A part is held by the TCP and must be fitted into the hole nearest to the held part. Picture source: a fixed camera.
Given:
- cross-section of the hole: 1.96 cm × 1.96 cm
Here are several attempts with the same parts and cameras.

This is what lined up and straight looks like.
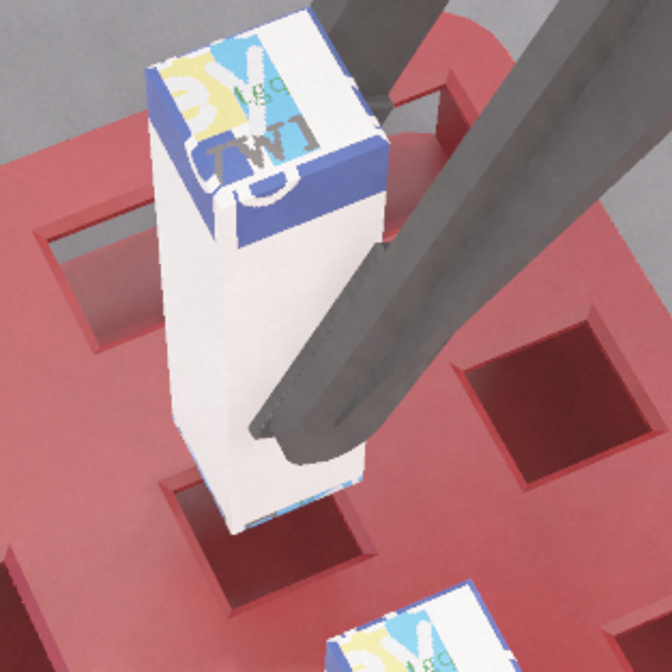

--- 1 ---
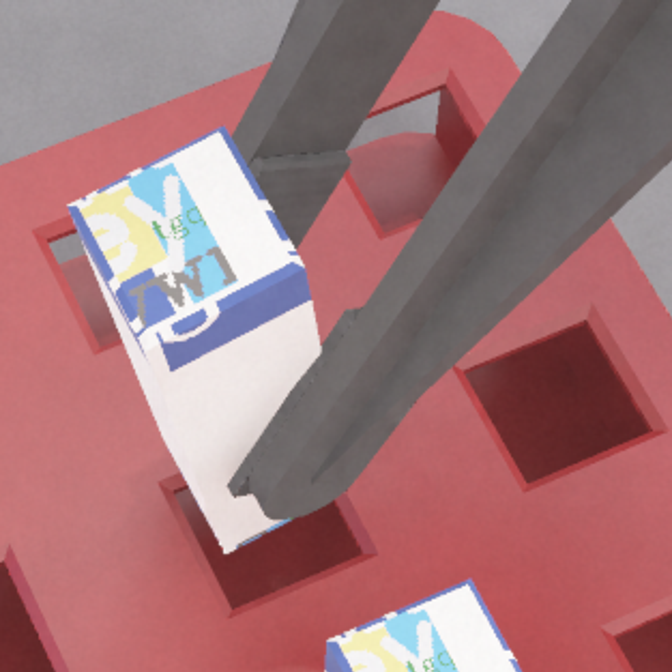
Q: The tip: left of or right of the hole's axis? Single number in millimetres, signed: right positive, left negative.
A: -1
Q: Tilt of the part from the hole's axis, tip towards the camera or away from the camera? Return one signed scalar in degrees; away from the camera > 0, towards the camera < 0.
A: +9

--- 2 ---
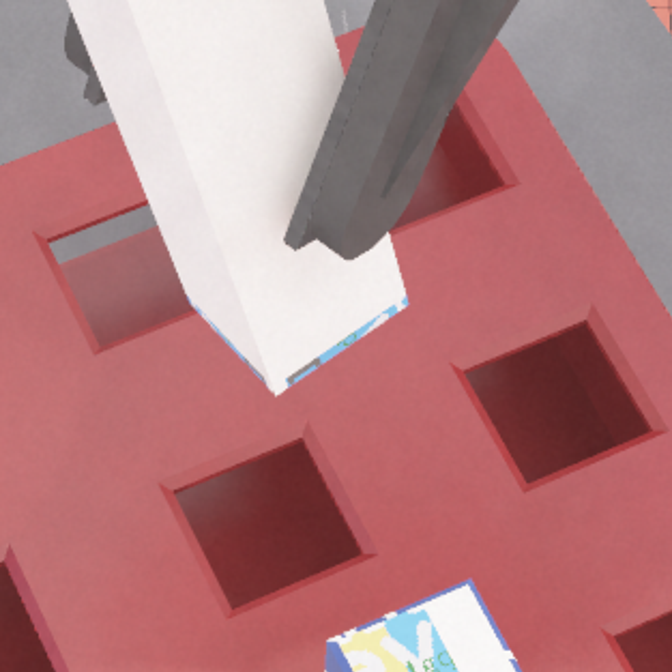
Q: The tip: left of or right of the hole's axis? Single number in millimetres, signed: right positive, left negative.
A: +4
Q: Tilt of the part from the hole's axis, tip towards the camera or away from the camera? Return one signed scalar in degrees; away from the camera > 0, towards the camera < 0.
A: -9
